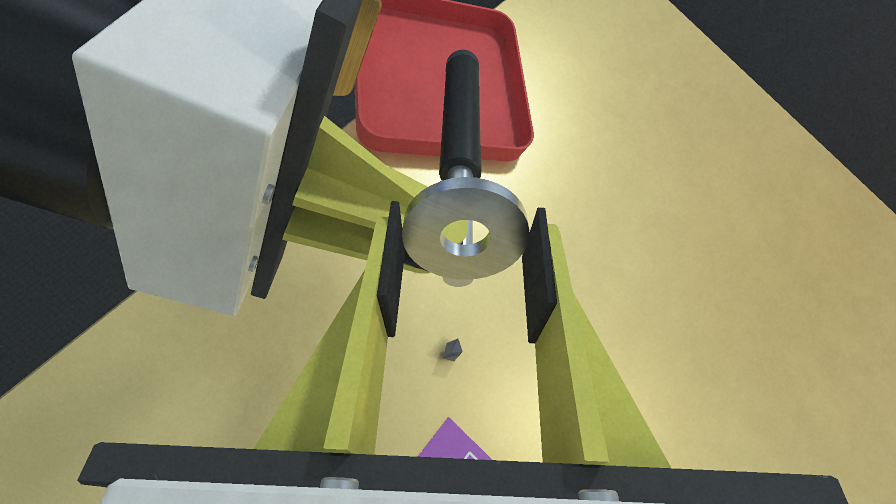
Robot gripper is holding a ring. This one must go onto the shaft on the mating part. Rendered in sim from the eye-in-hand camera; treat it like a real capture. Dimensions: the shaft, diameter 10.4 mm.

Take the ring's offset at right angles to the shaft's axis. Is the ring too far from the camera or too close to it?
Too close to the camera, by 33 mm.

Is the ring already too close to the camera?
Yes

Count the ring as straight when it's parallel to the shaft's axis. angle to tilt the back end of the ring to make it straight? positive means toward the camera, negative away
-7°

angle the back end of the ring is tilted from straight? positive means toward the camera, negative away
+7°

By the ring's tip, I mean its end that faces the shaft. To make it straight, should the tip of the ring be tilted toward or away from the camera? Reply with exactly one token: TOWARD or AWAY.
TOWARD

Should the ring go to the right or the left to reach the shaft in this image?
The left
